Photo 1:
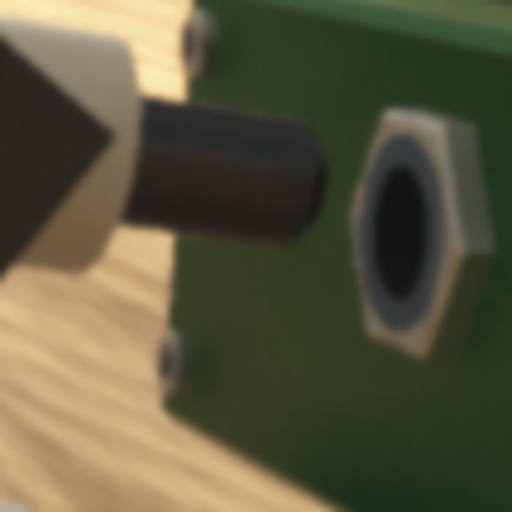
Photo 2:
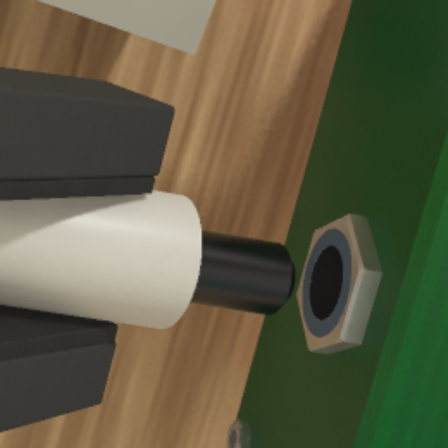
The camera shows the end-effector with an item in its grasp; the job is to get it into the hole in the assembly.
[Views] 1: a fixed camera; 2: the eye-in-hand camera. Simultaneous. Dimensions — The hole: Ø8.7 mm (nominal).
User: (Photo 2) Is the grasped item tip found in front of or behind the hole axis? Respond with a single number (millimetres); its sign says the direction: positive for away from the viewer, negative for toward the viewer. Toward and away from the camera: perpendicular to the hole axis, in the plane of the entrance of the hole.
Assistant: -2.7
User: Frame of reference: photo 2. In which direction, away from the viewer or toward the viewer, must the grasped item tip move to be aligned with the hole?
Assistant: Away
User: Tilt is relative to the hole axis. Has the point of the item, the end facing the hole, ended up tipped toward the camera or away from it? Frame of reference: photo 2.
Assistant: Away from it
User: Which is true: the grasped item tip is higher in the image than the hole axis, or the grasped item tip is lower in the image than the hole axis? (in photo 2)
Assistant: Lower
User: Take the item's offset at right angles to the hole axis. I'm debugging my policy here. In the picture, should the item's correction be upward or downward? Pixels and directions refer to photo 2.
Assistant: Upward
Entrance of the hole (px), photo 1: x=400, y=232
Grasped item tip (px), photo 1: x=308, y=188
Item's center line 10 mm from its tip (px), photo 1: x=157, y=164
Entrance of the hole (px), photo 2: x=326, y=282
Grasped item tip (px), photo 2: x=281, y=280
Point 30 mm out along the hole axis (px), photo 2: x=77, y=238
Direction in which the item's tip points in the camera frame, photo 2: [0.93, 0.18, 0.31]
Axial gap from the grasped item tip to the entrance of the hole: 6.5 mm
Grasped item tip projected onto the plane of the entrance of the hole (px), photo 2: x=335, y=289
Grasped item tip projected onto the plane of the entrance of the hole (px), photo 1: x=403, y=189
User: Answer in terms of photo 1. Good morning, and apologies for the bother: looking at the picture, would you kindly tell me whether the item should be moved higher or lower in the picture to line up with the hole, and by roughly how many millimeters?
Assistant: Lower, by 2.7 mm
